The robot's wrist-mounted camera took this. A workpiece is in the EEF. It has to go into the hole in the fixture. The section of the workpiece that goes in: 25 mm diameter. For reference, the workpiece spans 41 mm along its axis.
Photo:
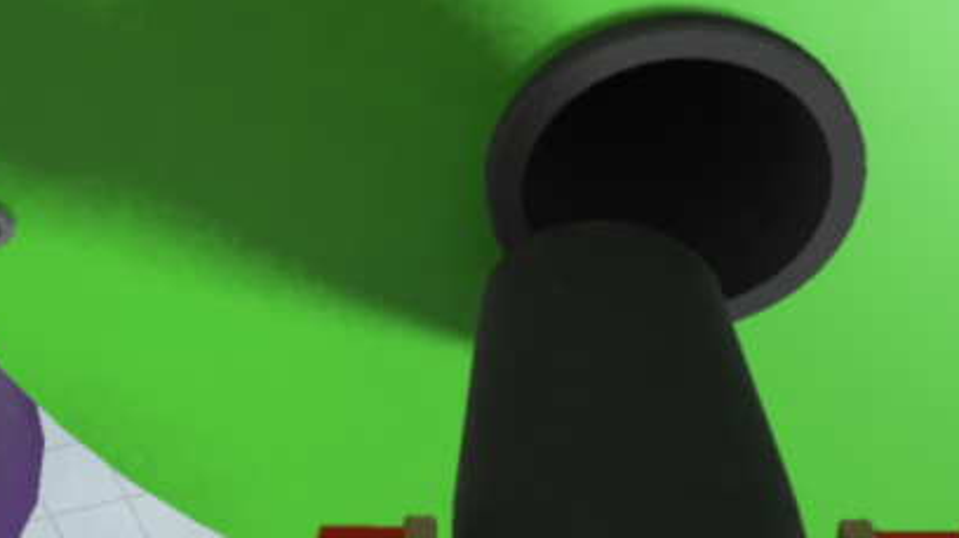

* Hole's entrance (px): [676, 190]
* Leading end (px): [600, 313]
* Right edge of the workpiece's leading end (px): [721, 293]
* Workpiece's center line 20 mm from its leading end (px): [622, 513]
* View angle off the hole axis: 38 degrees
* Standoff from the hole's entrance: 1 mm
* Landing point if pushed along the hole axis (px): [598, 303]
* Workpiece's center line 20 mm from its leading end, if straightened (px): [644, 501]
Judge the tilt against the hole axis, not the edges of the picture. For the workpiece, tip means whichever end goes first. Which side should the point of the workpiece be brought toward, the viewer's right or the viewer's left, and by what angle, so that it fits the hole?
The viewer's left, 5°
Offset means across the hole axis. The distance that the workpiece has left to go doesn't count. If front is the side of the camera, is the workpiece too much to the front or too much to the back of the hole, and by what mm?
Too much to the back, 10 mm.
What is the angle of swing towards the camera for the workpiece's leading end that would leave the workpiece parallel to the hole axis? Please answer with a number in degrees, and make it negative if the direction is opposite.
-2
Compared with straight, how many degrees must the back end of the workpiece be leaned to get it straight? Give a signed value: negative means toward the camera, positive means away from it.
-2°
